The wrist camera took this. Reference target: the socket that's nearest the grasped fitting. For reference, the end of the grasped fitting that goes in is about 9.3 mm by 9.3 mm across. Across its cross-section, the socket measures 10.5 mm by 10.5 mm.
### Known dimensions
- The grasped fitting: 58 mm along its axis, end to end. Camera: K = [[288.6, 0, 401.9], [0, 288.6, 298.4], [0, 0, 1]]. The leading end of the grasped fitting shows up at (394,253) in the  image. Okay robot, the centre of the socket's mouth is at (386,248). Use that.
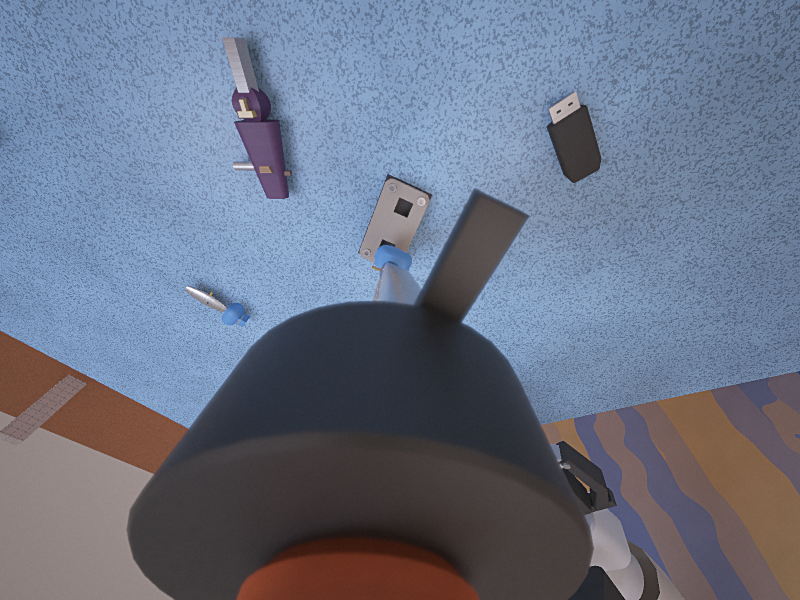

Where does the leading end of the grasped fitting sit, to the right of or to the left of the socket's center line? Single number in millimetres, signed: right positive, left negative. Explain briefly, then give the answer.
Leading end at (394,253), socket at (386,248)
Gap along the axis ≈ 4.5 mm
Pushed straight in, it lands at (394,251)
Its miss has a component of 8.3 px right
Scale that way ≈ 1.36 px/mm
Offset = 8.3 / 1.36 = 6.1 mm
So: +6.1
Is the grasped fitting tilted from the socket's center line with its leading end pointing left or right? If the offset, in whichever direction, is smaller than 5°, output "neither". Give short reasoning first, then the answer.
Leading end at (394,253)
10 mm back along its center line: (393,258)
If it were straight, that would be at (393,258)
The difference has a component of 0.0 px left
At about 1.45 px/mm, that's 0.0 / 1.45 = 0.0 mm
Its tail end leans asin(0.0 / 10) = 0° that way
So: neither
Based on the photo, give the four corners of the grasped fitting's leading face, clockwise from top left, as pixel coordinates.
(390,245), (402,250), (397,260), (386,256)
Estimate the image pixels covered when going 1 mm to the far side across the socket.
1.3
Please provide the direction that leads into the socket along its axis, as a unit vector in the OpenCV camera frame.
[0.01, -0.48, 0.88]
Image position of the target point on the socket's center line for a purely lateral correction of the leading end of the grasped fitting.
(385,250)
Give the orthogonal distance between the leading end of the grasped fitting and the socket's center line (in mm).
6.2
